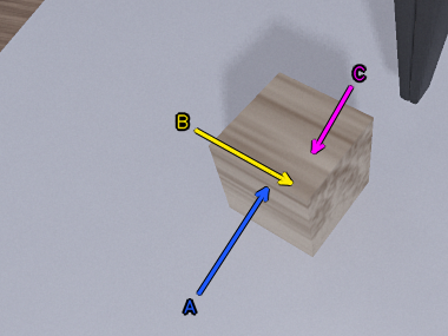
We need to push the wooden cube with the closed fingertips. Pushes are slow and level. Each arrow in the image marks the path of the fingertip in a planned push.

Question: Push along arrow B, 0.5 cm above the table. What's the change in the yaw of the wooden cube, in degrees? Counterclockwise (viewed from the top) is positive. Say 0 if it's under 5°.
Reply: 0
